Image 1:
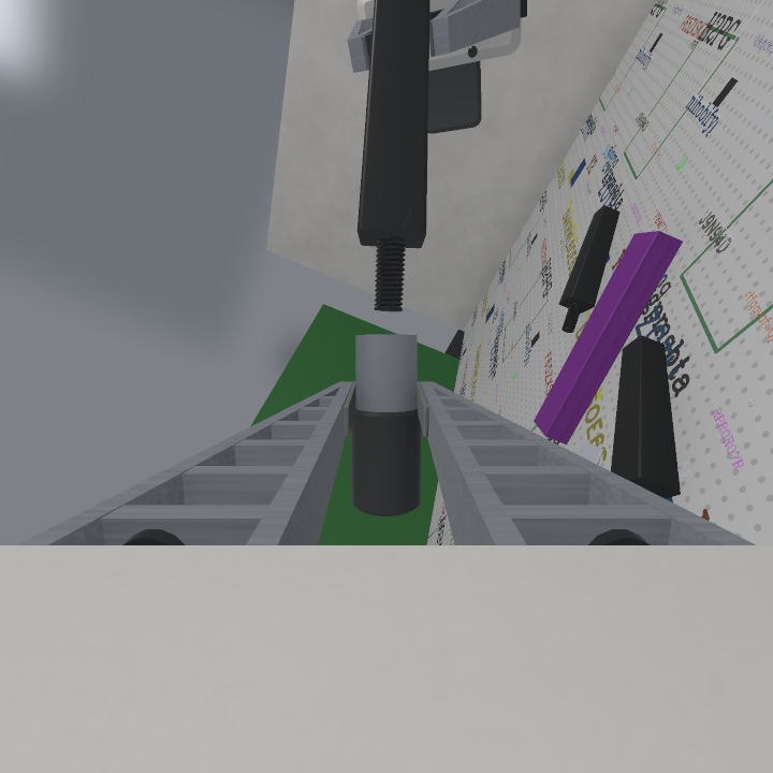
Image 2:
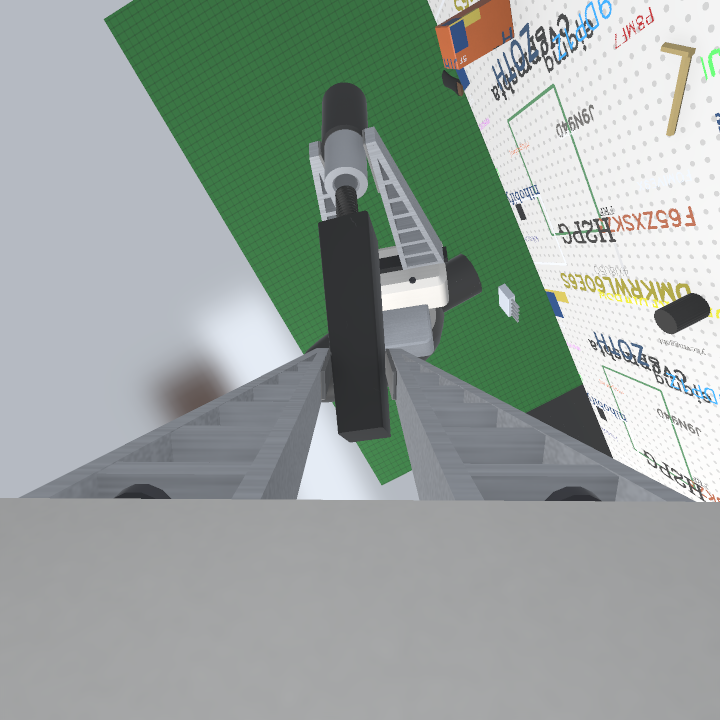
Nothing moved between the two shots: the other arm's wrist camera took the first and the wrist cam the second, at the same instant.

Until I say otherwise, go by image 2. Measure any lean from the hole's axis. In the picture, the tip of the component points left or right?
left
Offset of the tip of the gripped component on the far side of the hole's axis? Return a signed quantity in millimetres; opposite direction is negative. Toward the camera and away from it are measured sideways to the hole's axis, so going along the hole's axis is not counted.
-2.9
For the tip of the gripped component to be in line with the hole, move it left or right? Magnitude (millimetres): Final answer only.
right, 0.2 mm
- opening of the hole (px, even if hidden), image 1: (386, 335)
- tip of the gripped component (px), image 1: (388, 310)
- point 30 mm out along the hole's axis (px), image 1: (386, 242)
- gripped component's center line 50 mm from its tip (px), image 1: (395, 154)
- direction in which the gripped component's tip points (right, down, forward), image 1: [-0.05, 0.99, 0.09]
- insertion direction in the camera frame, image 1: [0.00, 1.00, 0.09]
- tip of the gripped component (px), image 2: (345, 193)
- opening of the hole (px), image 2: (346, 184)
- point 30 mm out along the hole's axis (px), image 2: (347, 235)
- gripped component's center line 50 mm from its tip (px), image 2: (353, 286)
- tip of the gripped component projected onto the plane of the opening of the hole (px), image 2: (345, 179)
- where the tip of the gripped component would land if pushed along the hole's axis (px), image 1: (388, 335)
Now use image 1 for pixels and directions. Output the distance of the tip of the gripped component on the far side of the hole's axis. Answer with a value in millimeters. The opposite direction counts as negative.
2.9
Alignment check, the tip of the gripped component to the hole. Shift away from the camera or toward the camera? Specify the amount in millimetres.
toward, 2.9 mm
